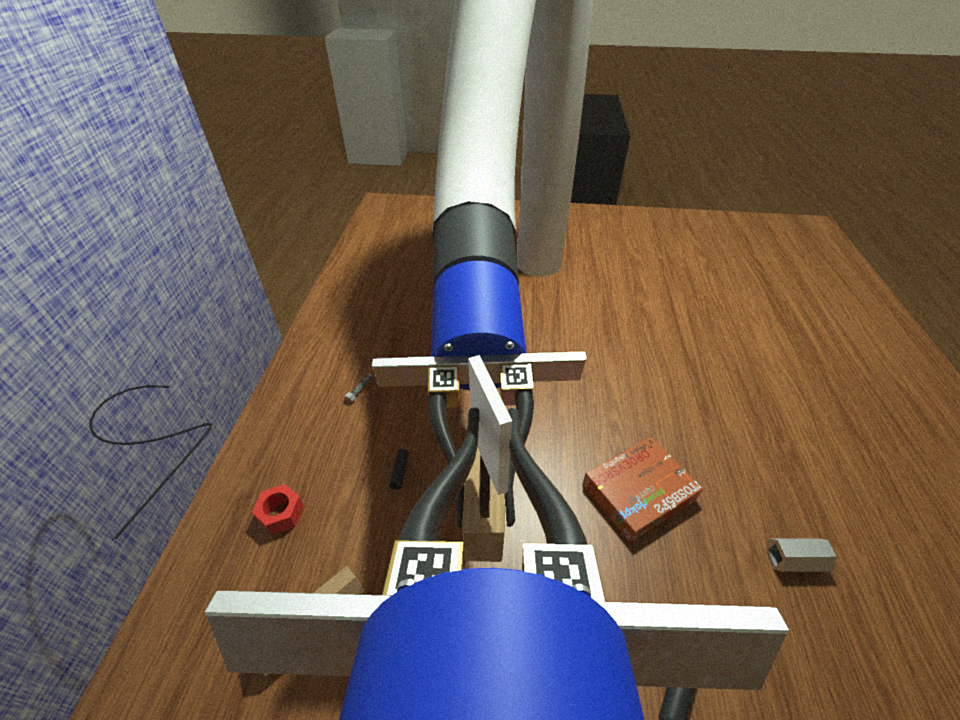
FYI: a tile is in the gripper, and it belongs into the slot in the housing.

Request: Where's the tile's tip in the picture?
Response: [489, 461]

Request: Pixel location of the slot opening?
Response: [484, 483]

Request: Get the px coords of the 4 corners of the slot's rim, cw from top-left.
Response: [480, 452], [490, 452], [489, 517], [478, 517]

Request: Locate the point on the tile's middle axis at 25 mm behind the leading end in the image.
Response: [489, 429]

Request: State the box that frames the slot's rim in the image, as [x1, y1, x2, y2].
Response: [478, 452, 490, 517]

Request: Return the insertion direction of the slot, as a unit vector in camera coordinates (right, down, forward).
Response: [0.00, 0.66, 0.75]

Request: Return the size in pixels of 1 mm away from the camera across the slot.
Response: 2.0

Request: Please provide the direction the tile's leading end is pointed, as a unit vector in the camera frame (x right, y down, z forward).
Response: [0.02, 0.66, 0.75]

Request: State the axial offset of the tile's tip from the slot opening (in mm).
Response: 15.1

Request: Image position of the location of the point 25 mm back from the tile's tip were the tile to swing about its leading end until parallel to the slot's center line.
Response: [489, 429]

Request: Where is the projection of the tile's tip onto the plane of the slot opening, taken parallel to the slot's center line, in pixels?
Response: [488, 478]

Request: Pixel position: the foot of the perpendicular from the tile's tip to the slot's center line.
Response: [484, 466]

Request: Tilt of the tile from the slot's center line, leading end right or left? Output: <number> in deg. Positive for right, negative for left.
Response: 1

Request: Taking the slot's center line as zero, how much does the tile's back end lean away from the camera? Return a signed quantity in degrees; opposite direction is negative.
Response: 0

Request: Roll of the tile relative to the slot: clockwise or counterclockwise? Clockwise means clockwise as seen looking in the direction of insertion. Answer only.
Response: counterclockwise

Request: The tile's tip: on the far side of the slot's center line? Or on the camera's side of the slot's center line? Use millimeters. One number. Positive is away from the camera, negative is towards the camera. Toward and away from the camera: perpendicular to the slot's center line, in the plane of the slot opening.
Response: 2.5

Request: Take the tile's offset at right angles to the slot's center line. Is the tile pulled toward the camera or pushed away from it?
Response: pushed

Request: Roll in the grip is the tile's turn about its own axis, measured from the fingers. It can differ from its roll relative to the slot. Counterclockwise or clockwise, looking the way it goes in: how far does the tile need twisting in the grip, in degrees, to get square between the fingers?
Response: clockwise, 22 degrees

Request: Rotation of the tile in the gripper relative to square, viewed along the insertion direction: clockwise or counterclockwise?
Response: Counterclockwise
